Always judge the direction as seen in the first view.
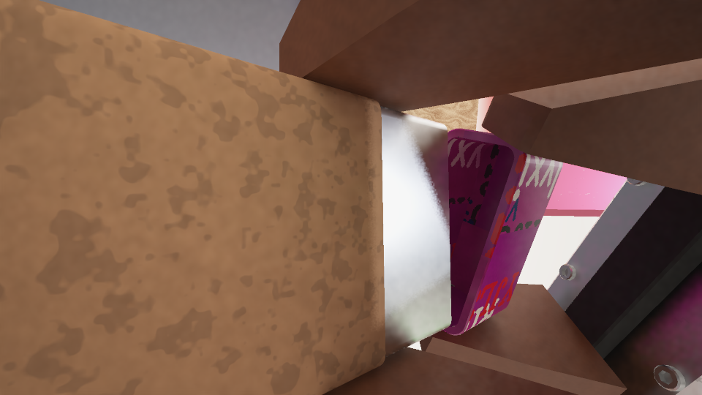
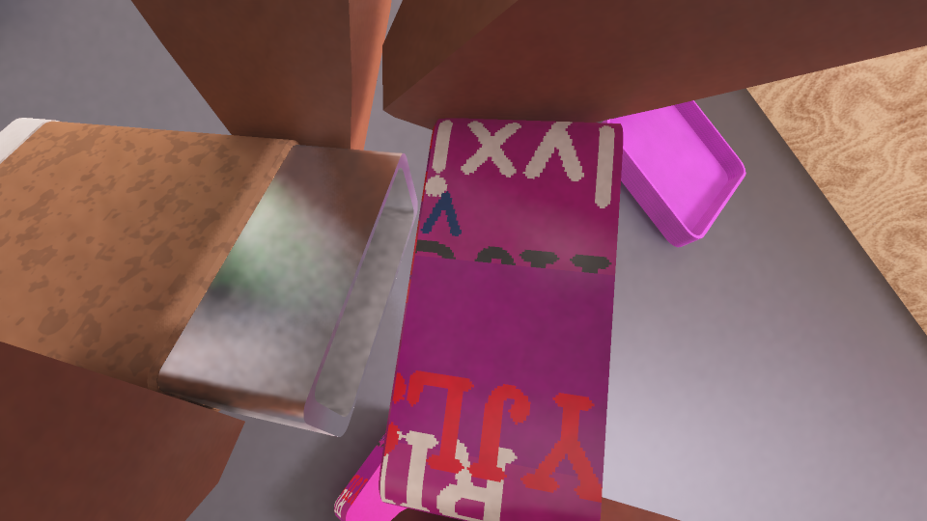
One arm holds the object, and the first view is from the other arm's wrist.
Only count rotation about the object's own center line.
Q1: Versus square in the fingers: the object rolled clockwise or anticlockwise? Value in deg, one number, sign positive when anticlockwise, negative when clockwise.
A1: 10
